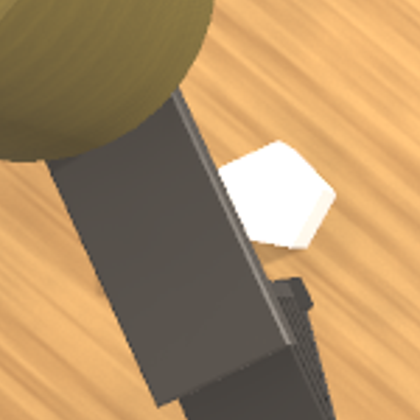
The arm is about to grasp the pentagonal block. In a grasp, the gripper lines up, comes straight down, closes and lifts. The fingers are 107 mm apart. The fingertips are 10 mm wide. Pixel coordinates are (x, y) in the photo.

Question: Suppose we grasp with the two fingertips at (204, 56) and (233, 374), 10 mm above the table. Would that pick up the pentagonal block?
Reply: No
